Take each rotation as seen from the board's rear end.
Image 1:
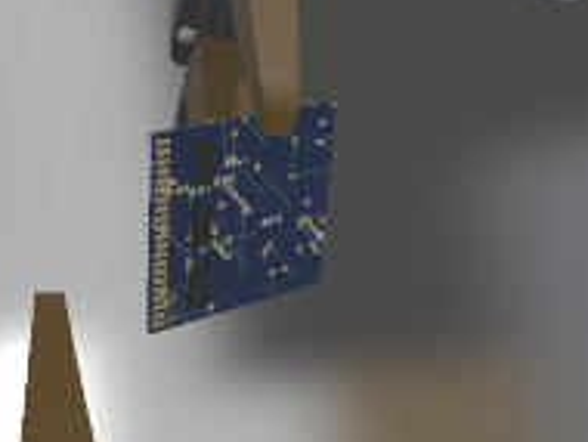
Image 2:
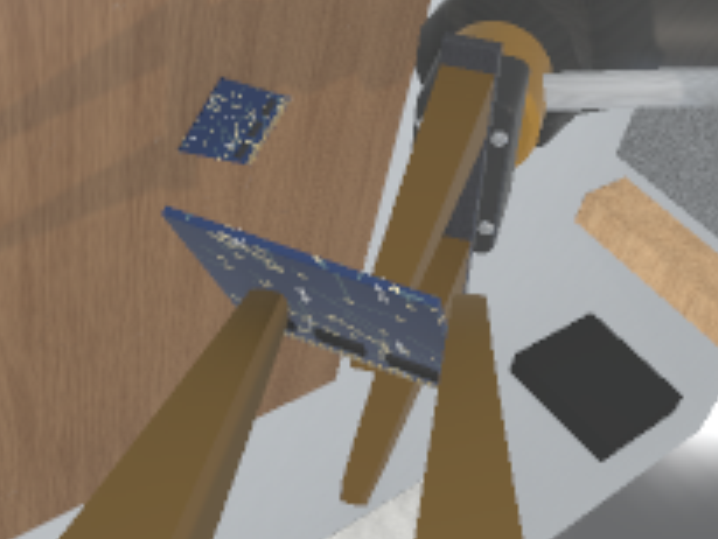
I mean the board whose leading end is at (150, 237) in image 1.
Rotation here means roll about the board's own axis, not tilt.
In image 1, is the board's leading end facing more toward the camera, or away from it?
Toward
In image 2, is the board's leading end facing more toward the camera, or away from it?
Away
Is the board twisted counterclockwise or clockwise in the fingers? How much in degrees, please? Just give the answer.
Clockwise, 18°
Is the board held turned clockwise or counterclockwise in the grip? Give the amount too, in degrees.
Clockwise, 18°
